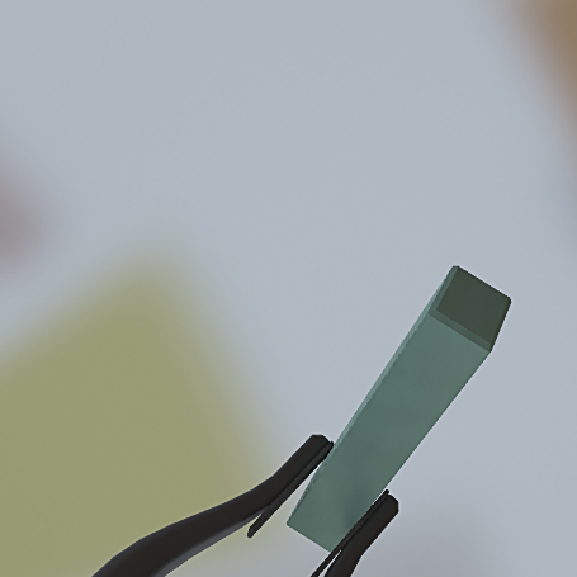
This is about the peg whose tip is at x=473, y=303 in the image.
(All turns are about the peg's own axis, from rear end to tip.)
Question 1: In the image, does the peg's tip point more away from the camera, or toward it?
toward
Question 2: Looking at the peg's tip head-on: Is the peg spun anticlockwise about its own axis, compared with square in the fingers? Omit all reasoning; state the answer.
yes
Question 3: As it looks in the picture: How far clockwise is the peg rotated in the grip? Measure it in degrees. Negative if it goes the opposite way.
-12
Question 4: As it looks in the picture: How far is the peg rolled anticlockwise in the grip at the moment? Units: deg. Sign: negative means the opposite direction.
12
